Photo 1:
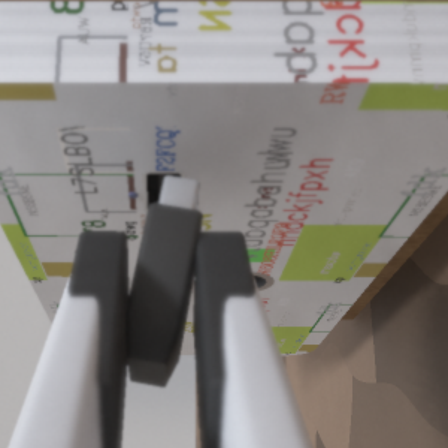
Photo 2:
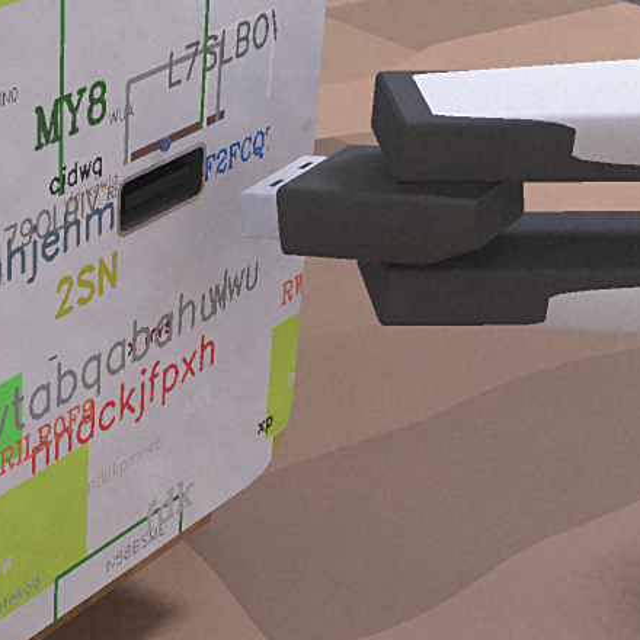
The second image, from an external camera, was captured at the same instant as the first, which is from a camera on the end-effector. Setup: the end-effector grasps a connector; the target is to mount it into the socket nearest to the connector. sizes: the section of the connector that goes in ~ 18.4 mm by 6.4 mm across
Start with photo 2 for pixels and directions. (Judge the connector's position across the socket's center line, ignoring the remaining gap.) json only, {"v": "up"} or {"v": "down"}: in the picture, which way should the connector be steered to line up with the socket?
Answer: {"v": "down"}
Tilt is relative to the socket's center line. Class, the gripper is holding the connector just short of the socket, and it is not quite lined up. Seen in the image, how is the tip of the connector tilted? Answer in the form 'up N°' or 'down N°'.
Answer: down 11°
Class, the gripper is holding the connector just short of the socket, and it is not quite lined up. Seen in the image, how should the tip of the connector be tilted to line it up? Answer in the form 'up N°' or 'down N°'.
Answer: up 11°
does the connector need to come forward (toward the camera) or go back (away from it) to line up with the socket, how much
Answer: forward, 14.2 mm
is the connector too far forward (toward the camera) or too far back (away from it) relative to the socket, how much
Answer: too far back, 14.2 mm
